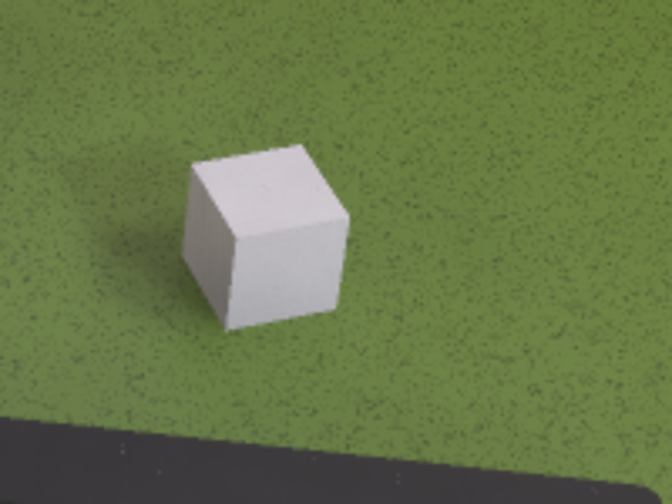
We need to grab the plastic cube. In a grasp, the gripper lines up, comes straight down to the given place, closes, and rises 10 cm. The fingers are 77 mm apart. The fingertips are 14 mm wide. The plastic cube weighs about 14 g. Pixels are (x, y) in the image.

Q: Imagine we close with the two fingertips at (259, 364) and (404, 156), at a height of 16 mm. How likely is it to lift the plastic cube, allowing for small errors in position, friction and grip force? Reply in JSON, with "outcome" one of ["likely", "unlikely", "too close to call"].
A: {"outcome": "unlikely"}
